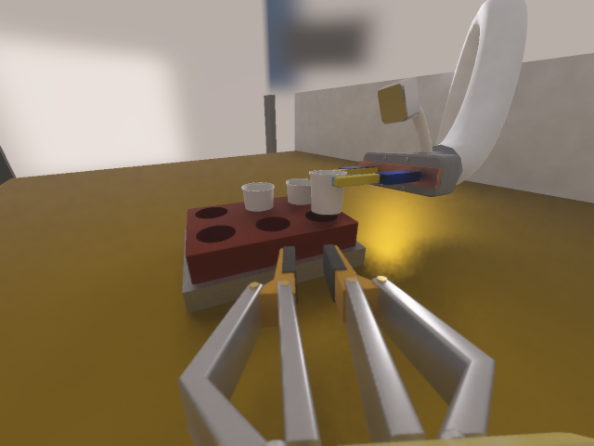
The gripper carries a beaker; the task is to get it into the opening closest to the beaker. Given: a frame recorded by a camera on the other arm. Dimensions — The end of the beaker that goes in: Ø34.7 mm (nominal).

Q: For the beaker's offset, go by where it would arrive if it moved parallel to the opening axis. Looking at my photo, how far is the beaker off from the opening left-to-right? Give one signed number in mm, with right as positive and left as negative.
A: +5.8 mm
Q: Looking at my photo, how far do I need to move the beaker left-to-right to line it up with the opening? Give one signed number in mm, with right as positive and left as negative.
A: -5.8 mm
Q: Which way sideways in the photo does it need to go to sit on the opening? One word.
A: left
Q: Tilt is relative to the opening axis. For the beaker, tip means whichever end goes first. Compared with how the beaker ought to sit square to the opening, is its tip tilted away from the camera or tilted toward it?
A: Toward it
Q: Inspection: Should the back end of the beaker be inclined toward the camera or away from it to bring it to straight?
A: The back end should be inclined 5° toward the camera.
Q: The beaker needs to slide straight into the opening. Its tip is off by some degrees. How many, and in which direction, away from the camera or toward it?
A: 5 degrees, toward the camera.
